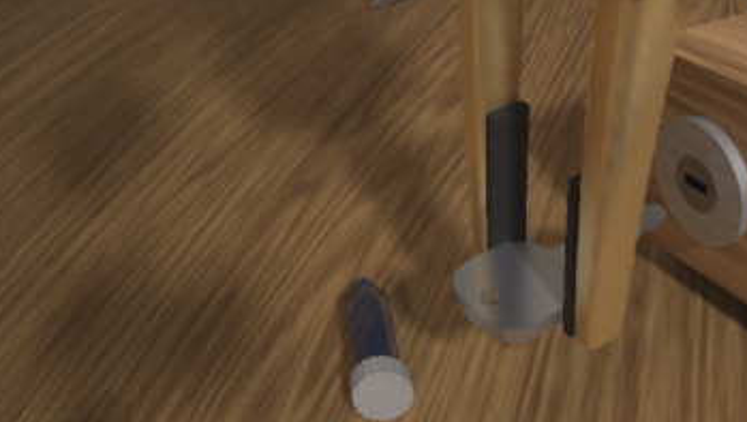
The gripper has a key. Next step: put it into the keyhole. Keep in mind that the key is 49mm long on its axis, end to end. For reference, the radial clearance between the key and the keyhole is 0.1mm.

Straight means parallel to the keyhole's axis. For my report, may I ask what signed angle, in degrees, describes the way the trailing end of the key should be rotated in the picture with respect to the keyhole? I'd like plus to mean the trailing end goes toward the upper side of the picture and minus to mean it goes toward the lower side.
+3°

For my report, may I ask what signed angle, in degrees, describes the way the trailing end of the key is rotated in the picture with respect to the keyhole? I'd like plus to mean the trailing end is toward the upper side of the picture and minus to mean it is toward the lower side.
-3°

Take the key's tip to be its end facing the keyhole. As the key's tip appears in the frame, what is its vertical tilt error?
Tip tilted up

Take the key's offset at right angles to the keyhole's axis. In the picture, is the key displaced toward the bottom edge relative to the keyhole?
Yes

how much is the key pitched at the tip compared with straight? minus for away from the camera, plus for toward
-6°

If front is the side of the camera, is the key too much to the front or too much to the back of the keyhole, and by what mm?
Too much to the back, 2 mm.
